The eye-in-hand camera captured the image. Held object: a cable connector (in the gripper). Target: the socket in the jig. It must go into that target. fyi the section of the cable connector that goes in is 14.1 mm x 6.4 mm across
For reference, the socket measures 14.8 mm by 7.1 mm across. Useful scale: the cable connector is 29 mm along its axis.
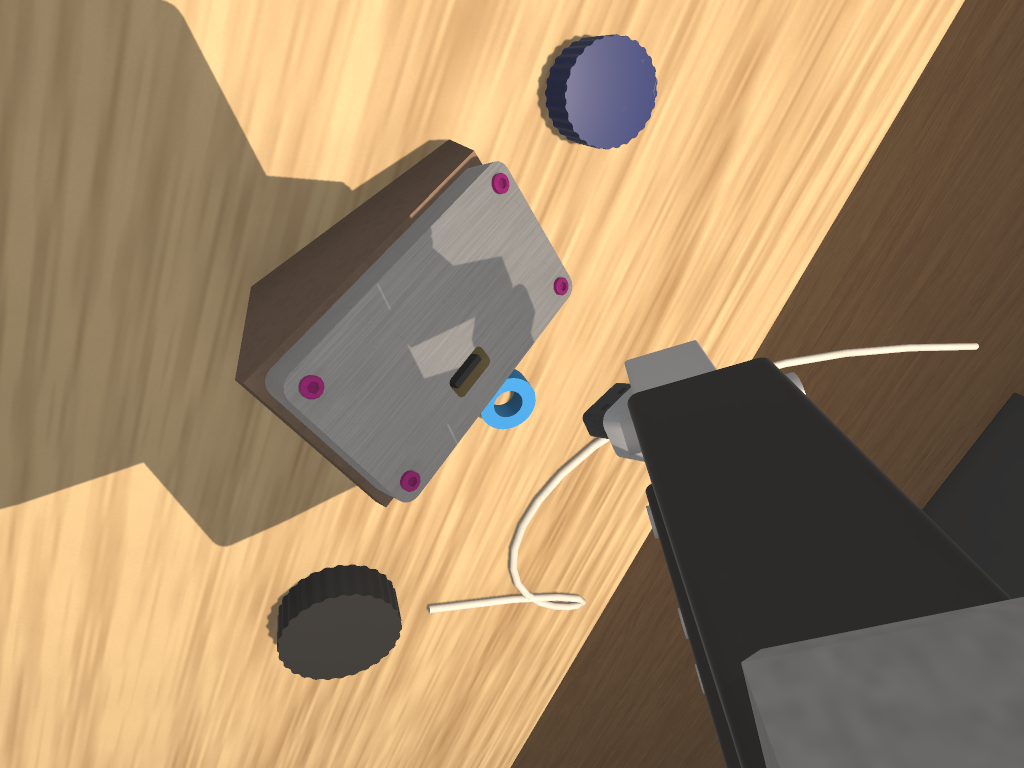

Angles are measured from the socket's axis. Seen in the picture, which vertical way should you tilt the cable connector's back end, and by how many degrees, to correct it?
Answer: Down, 4°
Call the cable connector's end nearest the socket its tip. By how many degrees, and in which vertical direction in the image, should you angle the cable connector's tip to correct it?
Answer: 4° up
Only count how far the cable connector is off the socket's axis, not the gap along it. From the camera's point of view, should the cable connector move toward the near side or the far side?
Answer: Toward the near side.
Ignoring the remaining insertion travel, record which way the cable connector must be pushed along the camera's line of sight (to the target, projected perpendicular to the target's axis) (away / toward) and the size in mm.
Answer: Toward, 4.9 mm
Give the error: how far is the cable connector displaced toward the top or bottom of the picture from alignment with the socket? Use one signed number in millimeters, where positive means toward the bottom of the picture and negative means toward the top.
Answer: +3.1 mm
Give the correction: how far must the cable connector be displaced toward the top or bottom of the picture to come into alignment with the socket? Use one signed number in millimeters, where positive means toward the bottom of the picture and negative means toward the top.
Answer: -3.1 mm
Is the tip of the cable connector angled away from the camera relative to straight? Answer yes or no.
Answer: yes
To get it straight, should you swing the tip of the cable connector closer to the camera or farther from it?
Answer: closer
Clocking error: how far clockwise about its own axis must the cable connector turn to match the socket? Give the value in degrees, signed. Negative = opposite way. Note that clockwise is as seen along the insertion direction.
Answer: -14
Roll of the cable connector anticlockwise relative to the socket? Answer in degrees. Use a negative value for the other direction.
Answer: -14
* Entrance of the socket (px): [470, 371]
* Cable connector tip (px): [604, 409]
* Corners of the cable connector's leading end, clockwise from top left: [579, 415], [617, 380], [627, 402], [590, 439]
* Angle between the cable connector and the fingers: 45°
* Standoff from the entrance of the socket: 44.3 mm
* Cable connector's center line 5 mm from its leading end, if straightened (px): [622, 412]
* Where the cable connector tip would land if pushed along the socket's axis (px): [481, 384]
